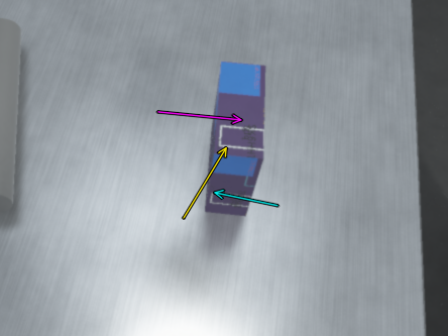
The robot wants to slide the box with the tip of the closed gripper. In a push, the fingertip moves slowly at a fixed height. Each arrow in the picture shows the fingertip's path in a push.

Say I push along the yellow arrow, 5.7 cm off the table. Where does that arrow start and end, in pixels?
From (183, 218) to (226, 148)

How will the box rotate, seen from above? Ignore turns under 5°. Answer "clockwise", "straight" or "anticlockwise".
straight
